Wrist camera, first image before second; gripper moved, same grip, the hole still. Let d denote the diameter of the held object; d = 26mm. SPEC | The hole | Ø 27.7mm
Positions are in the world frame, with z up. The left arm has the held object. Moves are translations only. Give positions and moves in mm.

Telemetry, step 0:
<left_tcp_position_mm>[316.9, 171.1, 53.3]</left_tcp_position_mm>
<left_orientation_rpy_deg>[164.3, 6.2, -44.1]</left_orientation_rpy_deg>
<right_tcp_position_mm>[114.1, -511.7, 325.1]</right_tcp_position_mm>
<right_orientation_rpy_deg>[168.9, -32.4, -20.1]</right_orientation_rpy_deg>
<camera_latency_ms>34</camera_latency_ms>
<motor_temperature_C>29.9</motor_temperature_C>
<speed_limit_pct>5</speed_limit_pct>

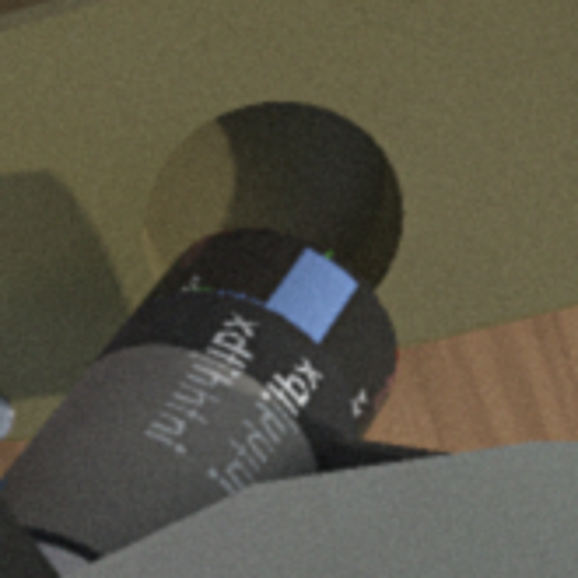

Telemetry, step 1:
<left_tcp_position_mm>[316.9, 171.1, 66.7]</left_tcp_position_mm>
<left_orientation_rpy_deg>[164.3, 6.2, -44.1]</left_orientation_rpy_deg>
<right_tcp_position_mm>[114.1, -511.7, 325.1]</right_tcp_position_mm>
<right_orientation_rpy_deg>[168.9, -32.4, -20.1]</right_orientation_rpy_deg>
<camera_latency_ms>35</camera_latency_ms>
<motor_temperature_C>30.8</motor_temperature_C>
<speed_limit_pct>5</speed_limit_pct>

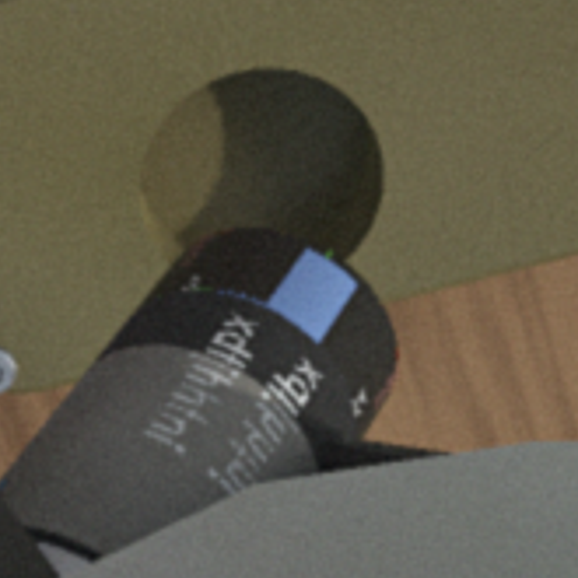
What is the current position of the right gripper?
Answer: [114.1, -511.7, 325.1]

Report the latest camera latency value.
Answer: 35 ms
